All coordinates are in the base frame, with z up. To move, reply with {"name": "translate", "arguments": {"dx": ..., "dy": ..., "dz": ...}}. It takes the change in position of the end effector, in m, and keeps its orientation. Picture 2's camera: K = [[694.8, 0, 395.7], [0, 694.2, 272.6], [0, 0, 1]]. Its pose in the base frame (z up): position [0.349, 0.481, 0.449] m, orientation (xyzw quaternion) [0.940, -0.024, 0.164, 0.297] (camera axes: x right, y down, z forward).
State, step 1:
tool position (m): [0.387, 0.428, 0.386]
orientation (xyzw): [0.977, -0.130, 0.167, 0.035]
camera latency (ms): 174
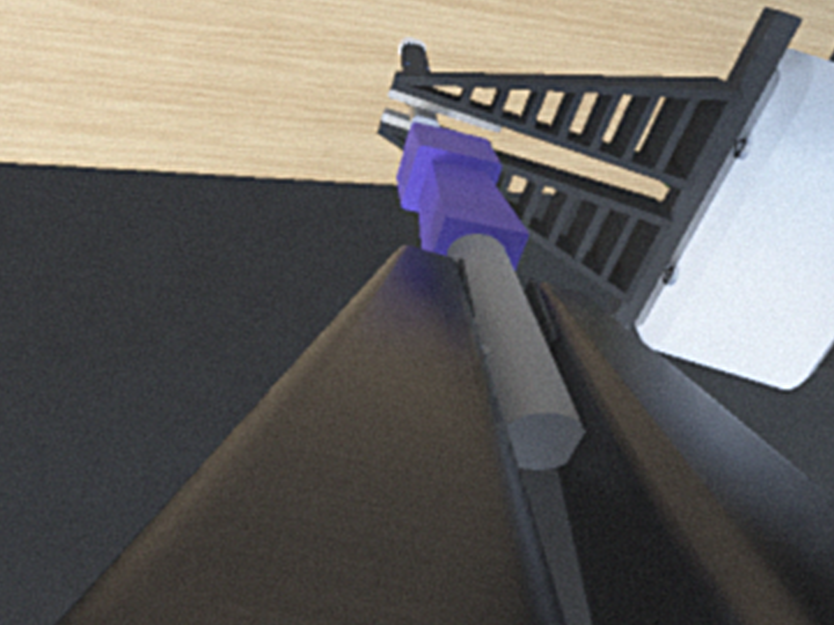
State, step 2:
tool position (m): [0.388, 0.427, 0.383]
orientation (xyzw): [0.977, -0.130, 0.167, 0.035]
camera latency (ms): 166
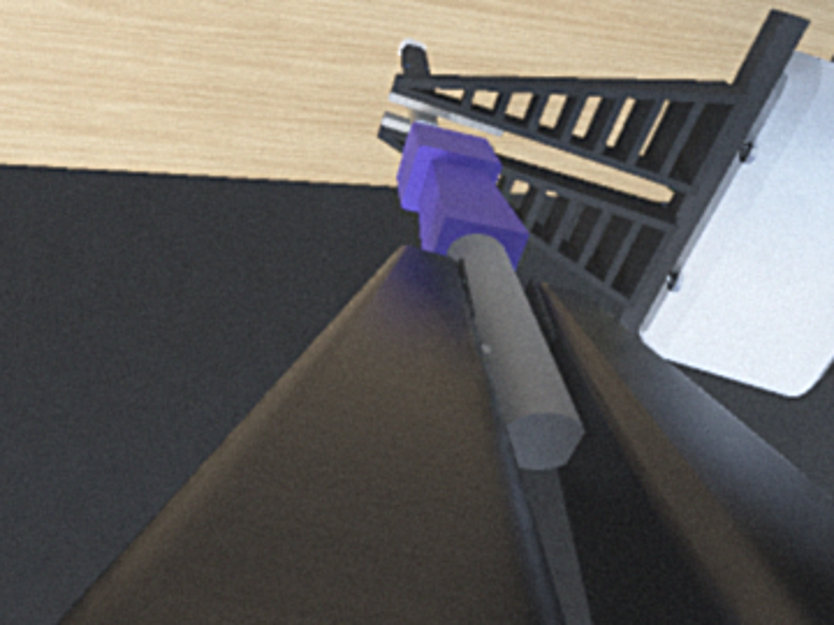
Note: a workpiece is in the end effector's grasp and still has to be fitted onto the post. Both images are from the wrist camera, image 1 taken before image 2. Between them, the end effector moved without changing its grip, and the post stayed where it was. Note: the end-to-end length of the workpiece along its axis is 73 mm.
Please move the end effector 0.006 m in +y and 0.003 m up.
{"name": "translate", "arguments": {"dx": 0.000, "dy": 0.006, "dz": 0.003}}
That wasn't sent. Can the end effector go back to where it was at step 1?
{"name": "translate", "arguments": {"dx": -0.001, "dy": 0.001, "dz": 0.003}}
